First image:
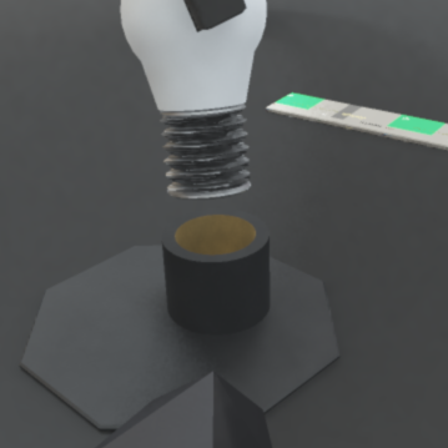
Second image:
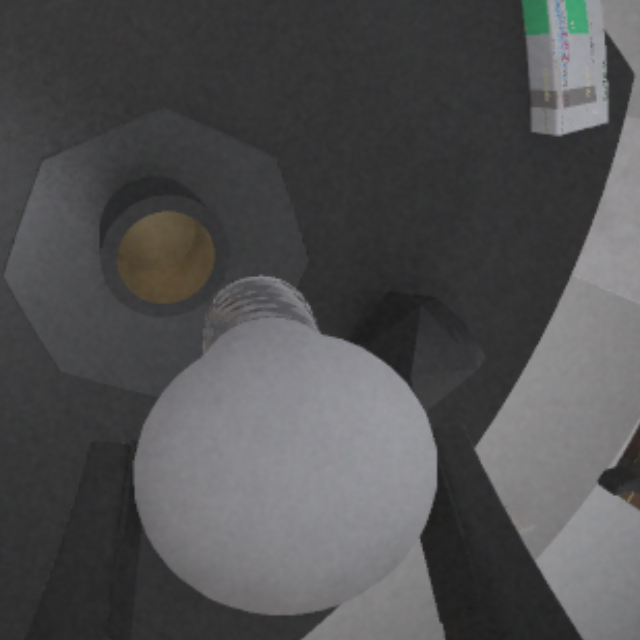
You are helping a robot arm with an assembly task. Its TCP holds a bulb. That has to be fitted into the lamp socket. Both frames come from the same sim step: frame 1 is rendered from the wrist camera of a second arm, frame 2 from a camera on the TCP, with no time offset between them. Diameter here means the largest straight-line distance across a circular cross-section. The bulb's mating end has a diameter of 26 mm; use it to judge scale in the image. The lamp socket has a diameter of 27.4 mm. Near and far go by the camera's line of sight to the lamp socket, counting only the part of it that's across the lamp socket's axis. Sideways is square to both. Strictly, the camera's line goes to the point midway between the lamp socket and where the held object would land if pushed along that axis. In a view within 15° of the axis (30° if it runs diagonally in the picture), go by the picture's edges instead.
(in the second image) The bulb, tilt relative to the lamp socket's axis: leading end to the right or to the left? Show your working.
Leading end at (257, 322)
50 mm back along its center line: (282, 458)
If it were straight, that would be at (360, 459)
The difference has a component of 65.4 px to the left
At about 6.62 px/mm, that's 65.4 / 6.62 = 9.9 mm
Its tail end leans asin(9.9 / 50) = 11° that way, so its leading end points to the right
Answer: right
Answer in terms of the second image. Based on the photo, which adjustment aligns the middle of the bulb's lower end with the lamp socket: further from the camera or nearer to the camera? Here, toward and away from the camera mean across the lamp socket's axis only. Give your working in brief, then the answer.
The second image: leading end at (257, 322), lamp socket at (166, 259)
The first image: leading end at (209, 191), lamp socket at (215, 233)
Let g be the gap along the axis, d the offset away from the second image's camera, and s the offset to the right in the second image
s ≈ 12.0 mm
In the second image it looks 23.0 mm out along the axis: 0.38 g + 0.92 d - 0.11 s = 23.0
In the first image it looks 13.0 mm out along the axis: 0.87 g - 0.37 d - 0.32 s = 13.0
Solving: g = 26.0 mm, d = 15.7 mm
Answer: nearer
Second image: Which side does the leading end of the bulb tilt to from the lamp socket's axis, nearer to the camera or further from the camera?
further
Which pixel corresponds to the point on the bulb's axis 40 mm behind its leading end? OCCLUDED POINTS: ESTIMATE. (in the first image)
(197, 57)
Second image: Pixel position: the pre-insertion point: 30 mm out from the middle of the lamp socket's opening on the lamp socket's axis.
(187, 306)
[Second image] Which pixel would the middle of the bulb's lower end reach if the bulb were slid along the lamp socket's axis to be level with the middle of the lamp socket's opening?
(228, 281)
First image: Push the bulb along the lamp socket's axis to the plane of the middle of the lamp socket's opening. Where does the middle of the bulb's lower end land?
(213, 264)
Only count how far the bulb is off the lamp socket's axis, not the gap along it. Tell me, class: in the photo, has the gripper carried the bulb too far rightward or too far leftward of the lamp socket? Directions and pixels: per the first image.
It has carried it too far leftward.
